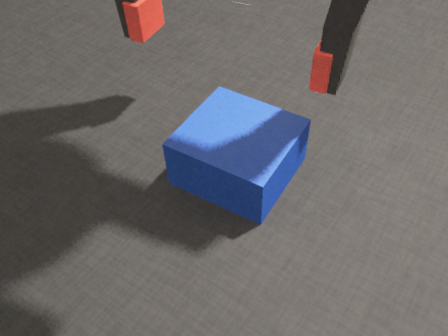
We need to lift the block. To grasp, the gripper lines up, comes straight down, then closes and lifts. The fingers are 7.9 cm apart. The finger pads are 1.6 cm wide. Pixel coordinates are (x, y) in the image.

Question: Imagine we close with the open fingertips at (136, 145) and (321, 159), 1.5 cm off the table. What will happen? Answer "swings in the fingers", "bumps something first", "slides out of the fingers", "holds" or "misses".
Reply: holds
